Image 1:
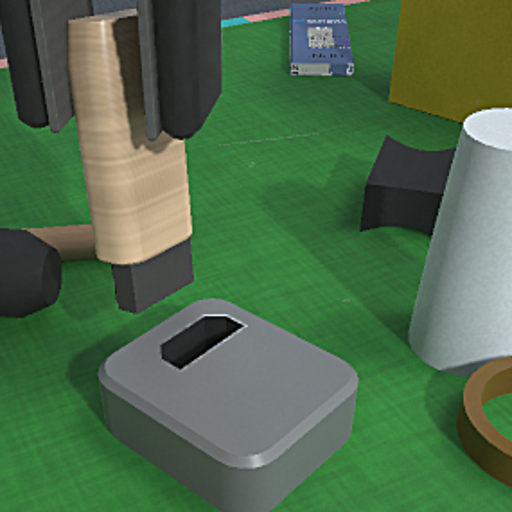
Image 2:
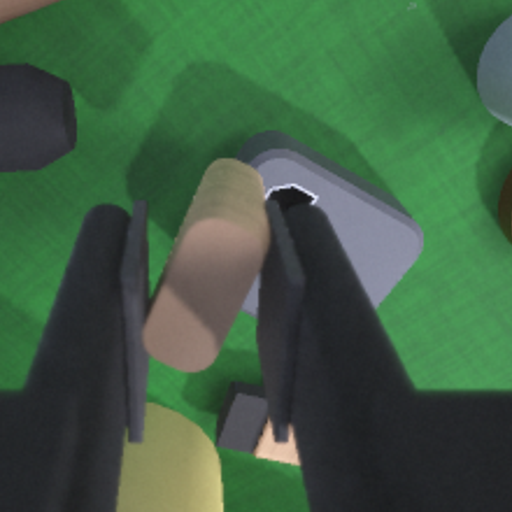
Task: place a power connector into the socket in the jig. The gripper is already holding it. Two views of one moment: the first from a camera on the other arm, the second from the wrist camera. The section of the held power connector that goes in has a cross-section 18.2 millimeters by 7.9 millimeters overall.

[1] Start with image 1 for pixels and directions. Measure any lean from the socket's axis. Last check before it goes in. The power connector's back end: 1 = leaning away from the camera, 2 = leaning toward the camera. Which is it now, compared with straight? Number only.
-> 1
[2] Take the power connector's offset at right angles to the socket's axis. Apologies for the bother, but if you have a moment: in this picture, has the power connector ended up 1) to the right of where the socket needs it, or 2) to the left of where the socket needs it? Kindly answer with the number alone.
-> 2
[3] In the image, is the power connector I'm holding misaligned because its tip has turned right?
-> Yes
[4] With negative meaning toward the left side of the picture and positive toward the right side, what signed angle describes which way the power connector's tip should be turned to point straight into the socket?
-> -2°
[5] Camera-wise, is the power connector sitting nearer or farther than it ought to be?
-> farther
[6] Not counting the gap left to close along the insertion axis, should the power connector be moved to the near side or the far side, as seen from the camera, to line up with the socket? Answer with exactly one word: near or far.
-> near
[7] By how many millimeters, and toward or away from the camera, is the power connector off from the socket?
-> 9 mm away from the camera.
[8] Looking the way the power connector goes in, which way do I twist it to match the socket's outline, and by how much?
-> Clockwise, 7°
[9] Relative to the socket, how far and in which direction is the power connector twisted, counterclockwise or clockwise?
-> It's twisted 7° counterclockwise.
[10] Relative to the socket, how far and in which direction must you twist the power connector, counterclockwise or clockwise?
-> Twist it 7° clockwise.
